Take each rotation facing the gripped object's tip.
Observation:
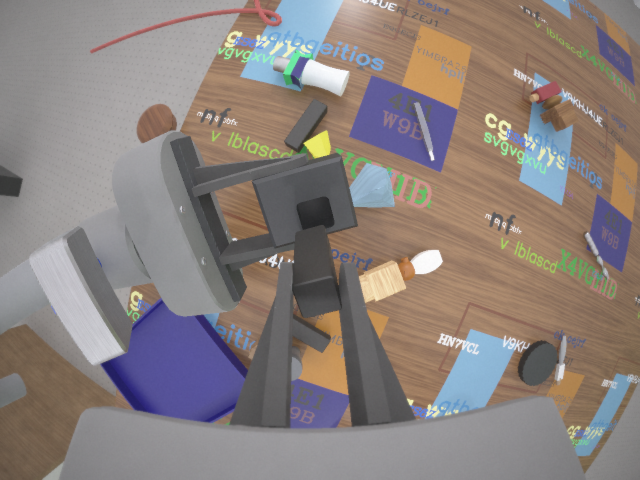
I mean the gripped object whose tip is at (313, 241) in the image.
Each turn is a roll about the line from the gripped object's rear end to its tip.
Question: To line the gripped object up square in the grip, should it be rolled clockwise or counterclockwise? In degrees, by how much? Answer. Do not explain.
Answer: counterclockwise, 17 deg
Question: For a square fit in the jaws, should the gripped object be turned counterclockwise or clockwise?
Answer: counterclockwise
